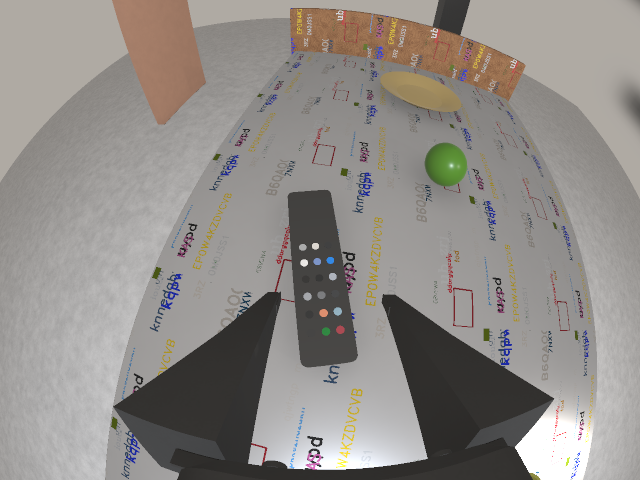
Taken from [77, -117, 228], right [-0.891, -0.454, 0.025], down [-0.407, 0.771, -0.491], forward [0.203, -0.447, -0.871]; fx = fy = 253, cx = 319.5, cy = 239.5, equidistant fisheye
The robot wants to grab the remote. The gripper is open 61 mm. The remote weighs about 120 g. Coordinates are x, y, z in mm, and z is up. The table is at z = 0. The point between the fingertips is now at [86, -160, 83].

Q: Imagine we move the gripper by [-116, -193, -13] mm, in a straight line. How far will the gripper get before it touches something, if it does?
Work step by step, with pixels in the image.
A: Path of the gripper's tip: [332, 297] to [501, 184]
Height above the table: 83 mm to 70 mm
Nothing is in the way.
Answer: All the way

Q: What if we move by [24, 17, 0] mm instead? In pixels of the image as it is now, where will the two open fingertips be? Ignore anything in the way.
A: [234, 300] and [335, 305]

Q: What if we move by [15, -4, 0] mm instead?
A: [264, 279] and [363, 282]
